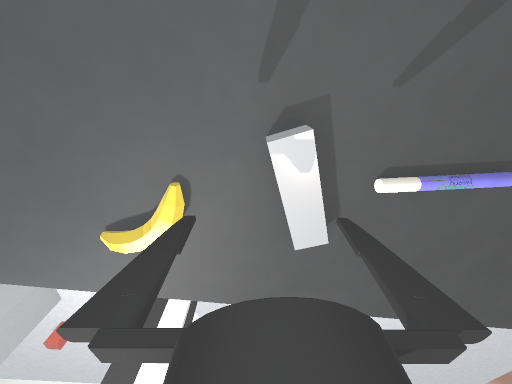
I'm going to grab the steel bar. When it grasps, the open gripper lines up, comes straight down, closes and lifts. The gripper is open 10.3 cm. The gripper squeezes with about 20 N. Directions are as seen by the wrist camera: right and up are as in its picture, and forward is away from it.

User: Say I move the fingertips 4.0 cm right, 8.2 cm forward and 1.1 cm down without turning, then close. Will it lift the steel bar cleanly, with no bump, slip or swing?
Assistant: No.

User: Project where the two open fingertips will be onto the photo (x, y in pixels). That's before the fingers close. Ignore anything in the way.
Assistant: (253, 216) and (339, 218)

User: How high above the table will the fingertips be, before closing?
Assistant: 1.6 cm
